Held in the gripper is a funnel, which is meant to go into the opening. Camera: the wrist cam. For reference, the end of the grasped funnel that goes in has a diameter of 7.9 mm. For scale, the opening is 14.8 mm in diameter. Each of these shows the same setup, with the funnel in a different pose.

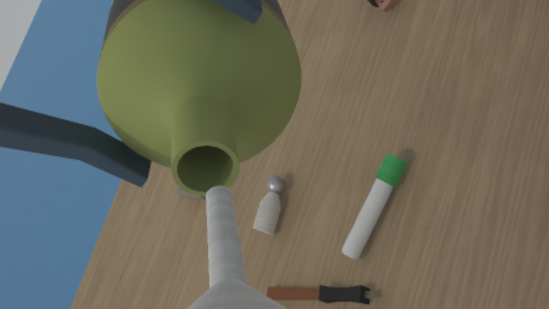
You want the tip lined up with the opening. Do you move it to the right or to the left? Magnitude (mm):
left, 2.7 mm
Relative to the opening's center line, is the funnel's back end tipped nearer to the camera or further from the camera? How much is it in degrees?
further, 0.2°
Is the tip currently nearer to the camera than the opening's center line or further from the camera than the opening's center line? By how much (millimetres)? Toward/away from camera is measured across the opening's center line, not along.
nearer, 0.3 mm
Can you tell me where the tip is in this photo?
(219, 196)
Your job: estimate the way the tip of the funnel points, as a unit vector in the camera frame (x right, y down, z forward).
[0.00, -0.44, 0.90]

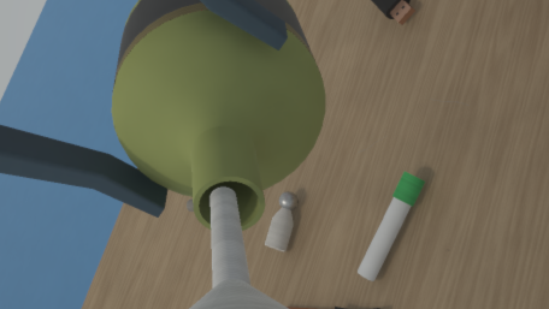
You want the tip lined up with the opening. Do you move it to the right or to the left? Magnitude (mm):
right, 1.2 mm
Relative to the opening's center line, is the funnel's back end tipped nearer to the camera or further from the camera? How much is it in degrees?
0.0°
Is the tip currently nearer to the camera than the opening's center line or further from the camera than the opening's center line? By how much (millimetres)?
nearer, 2.8 mm
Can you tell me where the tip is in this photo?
(223, 197)
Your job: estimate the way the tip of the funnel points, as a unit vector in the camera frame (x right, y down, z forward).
[0.01, -0.44, 0.90]

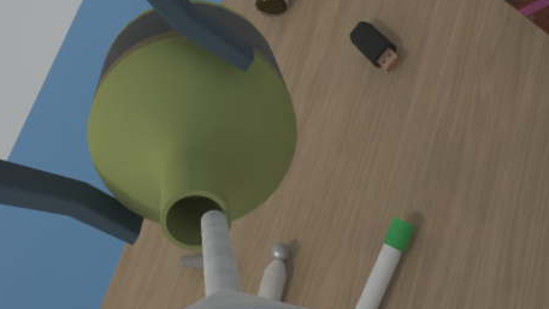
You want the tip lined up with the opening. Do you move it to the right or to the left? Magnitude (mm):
left, 4.4 mm
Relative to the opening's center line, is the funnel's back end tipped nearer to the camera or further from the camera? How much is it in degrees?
nearer, 1.7°
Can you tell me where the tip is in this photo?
(213, 221)
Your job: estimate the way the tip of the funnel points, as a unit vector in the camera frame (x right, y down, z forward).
[-0.02, -0.31, 0.95]
